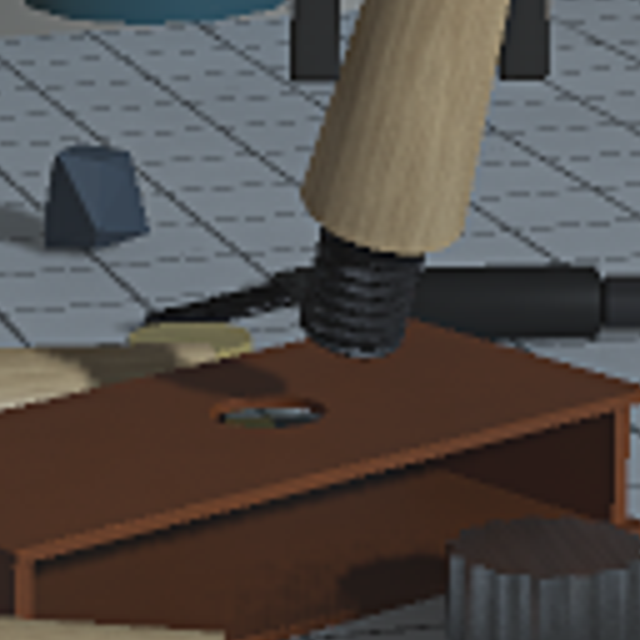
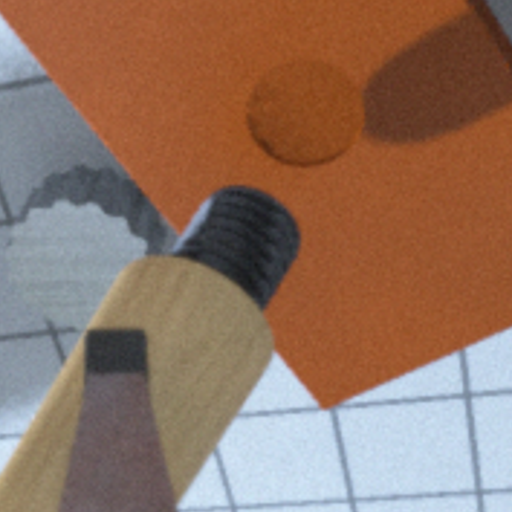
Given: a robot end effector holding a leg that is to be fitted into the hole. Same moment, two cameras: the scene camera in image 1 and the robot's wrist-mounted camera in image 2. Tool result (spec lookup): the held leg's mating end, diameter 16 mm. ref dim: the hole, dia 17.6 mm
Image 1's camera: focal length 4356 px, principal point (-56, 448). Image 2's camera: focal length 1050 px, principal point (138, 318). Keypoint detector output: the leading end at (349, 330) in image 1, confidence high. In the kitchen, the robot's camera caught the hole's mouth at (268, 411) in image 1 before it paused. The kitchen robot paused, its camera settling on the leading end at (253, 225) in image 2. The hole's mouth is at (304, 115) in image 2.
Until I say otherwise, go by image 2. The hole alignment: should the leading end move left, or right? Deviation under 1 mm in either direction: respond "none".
right
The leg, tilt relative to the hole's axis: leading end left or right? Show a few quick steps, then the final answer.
Leading end at (253, 225)
30 mm back along its center line: (163, 368)
If it were straight, that would be at (232, 347)
The difference has a component of 67.4 px left
At about 7.82 px/mm, that's 67.4 / 7.82 = 8.6 mm
Its tail end leans asin(8.6 / 30) = 17° that way, so its leading end points right
So: right
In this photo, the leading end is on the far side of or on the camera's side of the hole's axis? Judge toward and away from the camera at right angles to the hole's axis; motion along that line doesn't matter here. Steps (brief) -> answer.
Image 2: leading end at (253, 225), hole at (304, 115)
Image 1: leading end at (349, 330), hole at (268, 411)
Let g be the gap along the axis, d the offset away from image 2's camera, and s the offset to the right in image 2
s ≈ -5.2 mm
In image 2 it looks 16.5 mm out along the axis: 0.42 g + 0.91 d + 0.04 s = 16.5
In image 1 it looks 11.5 mm out along the axis: 0.96 g - 0.01 d + 0.28 s = 11.5
Solving: g = 13.6 mm, d = 12.1 mm
So: far side
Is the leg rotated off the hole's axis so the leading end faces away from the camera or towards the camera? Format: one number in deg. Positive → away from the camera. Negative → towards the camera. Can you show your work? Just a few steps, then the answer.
Leading end at (253, 225)
30 mm back along its center line: (163, 368)
If it were straight, that would be at (232, 347)
The difference has a component of 41.5 px away from the camera
At about 6.13 px/mm, that's 41.5 / 6.13 = 6.8 mm
Its tail end leans asin(6.8 / 30) = 13° that way, so its leading end points towards the camera
So: -13
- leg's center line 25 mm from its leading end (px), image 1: (388, 184)
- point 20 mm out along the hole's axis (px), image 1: (266, 279)
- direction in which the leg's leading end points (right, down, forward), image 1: [-0.17, 0.81, 0.56]
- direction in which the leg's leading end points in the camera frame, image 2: [0.45, -0.68, 0.58]
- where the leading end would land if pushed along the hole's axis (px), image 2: (260, 181)
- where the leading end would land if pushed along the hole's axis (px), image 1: (350, 421)
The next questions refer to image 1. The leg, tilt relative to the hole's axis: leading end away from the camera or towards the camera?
away
